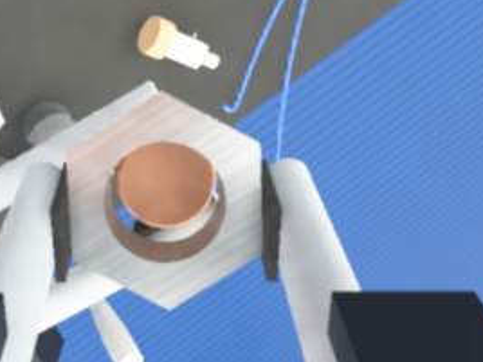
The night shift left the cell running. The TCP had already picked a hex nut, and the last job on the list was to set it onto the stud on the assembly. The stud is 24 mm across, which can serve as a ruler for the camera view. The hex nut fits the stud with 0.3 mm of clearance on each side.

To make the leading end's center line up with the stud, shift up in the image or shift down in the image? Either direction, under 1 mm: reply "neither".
Up

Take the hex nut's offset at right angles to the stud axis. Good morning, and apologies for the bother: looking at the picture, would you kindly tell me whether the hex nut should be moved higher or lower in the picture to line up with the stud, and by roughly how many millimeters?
Higher, by 1.7 mm

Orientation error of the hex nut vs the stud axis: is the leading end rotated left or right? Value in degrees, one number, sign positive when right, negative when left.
5.2

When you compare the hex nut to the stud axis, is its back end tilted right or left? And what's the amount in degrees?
Left, 5.2°

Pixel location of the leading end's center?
(164, 188)

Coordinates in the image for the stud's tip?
(166, 179)

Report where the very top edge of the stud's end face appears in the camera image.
(167, 132)

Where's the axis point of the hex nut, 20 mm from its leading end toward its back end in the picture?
(164, 202)

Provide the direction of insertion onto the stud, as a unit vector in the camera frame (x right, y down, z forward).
[-0.05, -0.13, 0.99]

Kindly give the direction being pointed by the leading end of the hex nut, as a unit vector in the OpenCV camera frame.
[0.04, -0.13, 0.99]

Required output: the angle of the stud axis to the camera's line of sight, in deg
9.3°

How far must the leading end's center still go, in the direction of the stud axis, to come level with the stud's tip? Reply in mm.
Can't tell exactly when looking along the axis: roughly 0 to 15 mm. A side view would help.

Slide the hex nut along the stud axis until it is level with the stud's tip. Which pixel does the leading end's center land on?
(163, 186)

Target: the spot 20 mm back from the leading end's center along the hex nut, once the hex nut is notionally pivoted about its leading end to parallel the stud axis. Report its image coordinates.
(173, 202)

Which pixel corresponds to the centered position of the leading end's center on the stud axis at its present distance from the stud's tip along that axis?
(168, 181)
